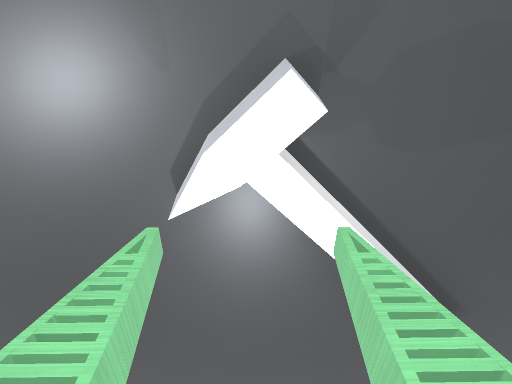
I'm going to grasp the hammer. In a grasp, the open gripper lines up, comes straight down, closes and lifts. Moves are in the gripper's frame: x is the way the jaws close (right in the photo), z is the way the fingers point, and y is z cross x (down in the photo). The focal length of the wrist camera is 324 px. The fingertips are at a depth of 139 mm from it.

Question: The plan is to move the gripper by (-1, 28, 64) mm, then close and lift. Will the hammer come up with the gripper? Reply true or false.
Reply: false

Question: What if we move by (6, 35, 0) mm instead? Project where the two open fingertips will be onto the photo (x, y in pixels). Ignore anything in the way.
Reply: (183, 295) and (337, 294)

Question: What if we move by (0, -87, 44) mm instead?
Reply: (154, 1) and (340, 3)

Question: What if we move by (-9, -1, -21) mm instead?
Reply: (122, 275) and (324, 274)

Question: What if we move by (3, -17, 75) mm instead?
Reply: (191, 136) and (316, 137)

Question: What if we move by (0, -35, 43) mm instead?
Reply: (170, 126) and (325, 126)

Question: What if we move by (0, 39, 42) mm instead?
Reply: (186, 245) and (310, 244)

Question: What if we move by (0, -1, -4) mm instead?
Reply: (158, 245) and (338, 244)

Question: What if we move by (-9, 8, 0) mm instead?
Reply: (141, 254) and (311, 253)
